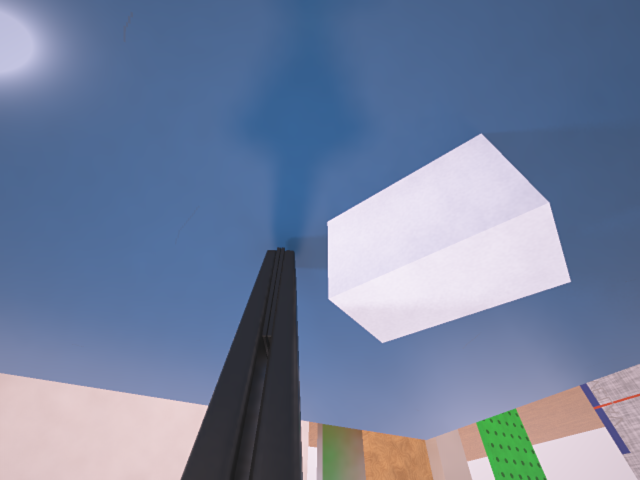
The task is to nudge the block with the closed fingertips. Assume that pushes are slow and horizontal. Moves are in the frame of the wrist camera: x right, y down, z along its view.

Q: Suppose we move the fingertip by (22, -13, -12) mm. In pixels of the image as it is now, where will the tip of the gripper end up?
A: (350, 221)

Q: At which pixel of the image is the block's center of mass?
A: (427, 246)

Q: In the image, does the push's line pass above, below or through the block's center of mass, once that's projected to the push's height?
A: Above it

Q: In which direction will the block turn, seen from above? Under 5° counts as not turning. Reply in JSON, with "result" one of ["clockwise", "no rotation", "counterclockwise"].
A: {"result": "clockwise"}
